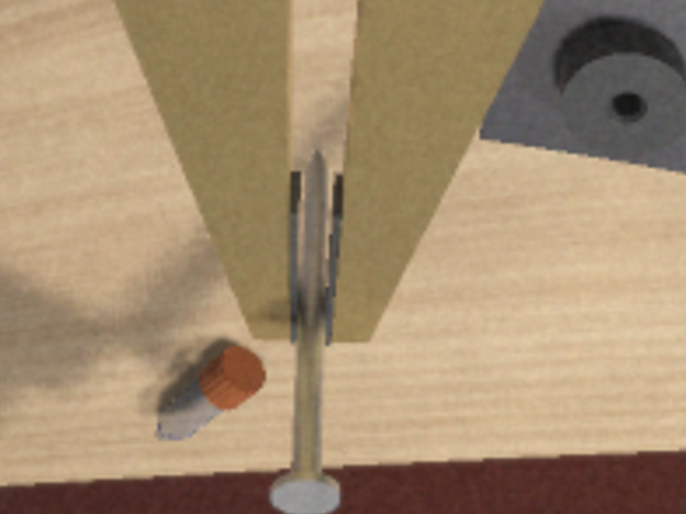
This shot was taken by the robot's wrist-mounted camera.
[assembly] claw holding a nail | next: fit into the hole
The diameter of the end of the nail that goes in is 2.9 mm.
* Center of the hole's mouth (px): x=626, y=107
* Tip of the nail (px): x=318, y=149
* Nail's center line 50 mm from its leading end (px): x=305, y=495
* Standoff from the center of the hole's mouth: 2 mm
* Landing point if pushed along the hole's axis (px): x=320, y=139
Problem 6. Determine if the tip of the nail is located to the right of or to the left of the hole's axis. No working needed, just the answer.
Left
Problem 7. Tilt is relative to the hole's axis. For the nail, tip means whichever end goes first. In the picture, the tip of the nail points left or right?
left
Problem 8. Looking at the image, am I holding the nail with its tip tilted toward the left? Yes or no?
Yes
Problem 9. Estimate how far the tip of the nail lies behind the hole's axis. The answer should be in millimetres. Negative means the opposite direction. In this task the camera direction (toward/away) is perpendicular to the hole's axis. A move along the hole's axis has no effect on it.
10
